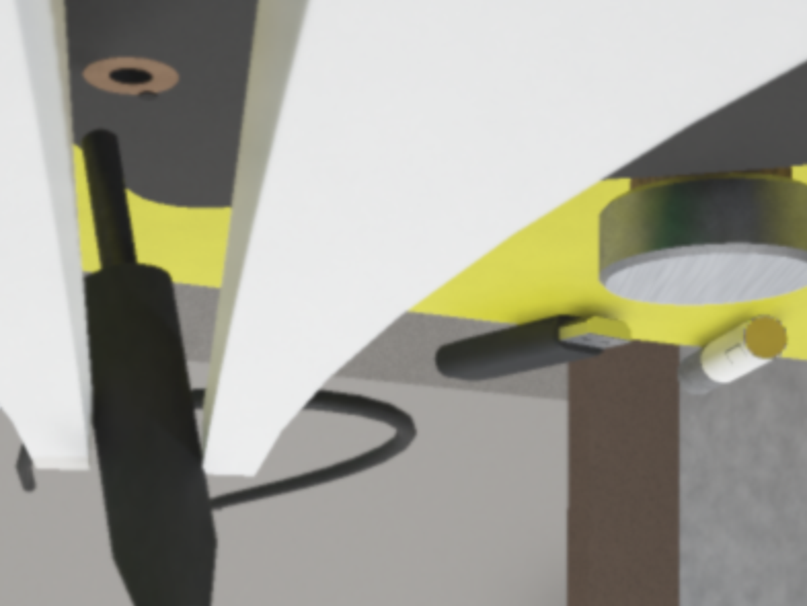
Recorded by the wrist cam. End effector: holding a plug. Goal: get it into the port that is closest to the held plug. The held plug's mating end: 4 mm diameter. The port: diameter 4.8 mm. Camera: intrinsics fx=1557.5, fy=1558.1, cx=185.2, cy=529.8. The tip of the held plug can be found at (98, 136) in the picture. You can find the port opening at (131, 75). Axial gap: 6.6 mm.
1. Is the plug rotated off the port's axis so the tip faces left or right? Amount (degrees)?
Left, 10 deg
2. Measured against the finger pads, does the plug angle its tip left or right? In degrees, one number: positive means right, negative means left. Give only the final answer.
-10
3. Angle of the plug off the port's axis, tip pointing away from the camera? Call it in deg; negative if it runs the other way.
13
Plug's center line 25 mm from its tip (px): (132, 349)
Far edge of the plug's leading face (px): (98, 143)
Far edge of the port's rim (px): (130, 84)
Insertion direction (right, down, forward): [0.03, -1.00, 0.09]
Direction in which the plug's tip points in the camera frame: [-0.16, -0.94, 0.31]
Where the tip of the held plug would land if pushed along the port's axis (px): (100, 75)
